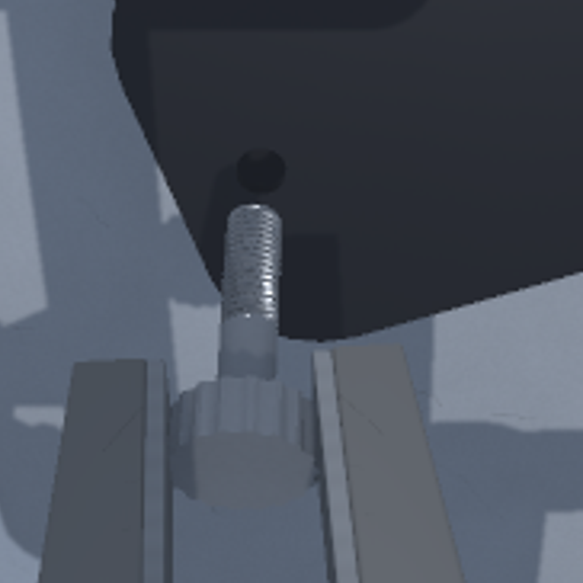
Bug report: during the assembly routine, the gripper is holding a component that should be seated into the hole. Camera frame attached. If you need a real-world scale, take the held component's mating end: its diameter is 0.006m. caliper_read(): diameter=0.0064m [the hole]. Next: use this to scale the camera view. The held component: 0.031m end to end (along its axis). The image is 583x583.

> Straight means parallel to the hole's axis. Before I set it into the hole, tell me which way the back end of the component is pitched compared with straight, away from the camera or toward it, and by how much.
Away from the camera by 19°
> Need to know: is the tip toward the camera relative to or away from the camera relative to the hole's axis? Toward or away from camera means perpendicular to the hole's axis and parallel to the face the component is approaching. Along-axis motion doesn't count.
Toward
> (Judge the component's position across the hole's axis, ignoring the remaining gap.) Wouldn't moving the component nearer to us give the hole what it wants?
No
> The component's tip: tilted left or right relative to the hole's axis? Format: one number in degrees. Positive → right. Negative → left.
-1
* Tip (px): (254, 220)
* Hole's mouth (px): (261, 171)
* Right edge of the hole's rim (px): (286, 173)
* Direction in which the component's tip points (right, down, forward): [0.01, -0.74, 0.67]
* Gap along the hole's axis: 19.5 mm
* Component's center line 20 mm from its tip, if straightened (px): (245, 325)
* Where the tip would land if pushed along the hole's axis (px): (260, 140)
